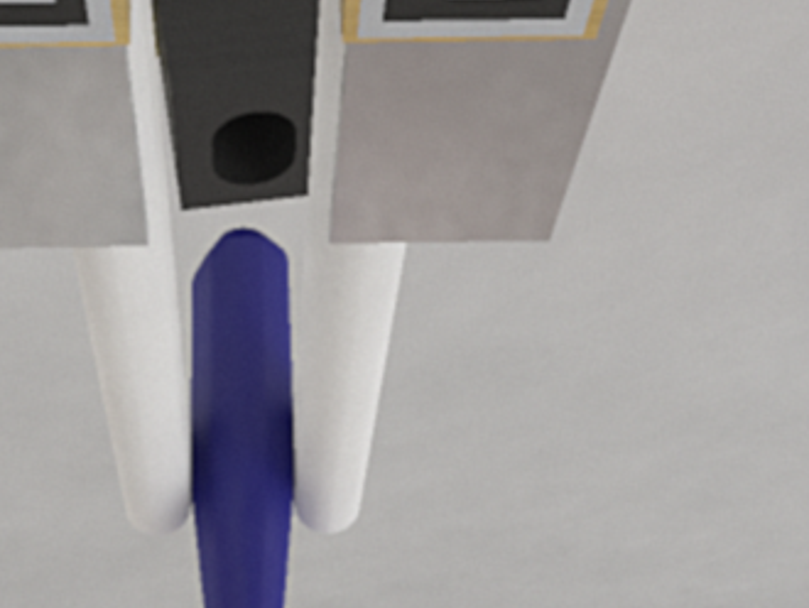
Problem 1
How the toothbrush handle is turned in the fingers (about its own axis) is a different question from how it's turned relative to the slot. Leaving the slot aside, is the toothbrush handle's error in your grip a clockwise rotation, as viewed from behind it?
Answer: Yes

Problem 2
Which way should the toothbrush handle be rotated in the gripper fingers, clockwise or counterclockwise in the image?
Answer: Counterclockwise

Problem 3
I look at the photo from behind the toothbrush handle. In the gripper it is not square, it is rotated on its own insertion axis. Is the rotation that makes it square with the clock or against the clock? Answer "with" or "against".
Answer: against

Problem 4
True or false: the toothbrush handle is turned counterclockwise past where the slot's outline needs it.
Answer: False

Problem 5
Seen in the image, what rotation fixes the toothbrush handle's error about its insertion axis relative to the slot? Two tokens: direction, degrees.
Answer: anticlockwise 21

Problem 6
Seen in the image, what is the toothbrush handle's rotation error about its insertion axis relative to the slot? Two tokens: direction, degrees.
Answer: clockwise 21

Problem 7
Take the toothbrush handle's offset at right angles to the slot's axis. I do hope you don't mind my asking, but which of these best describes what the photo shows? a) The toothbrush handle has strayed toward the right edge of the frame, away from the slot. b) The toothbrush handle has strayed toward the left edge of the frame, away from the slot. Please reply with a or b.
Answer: b

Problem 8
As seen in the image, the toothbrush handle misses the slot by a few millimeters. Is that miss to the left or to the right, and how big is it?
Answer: To the left, 4.4 mm

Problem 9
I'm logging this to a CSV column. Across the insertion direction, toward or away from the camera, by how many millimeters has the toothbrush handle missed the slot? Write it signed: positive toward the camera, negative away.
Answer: 8.4

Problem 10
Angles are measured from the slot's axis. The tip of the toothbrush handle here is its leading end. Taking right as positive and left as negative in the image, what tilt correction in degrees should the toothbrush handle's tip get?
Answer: -7°

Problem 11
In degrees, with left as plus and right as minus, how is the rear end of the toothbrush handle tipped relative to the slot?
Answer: +7°

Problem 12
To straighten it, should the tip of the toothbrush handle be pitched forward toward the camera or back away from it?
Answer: The tip should be pitched forward toward the camera.

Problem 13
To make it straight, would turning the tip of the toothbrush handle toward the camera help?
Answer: Yes
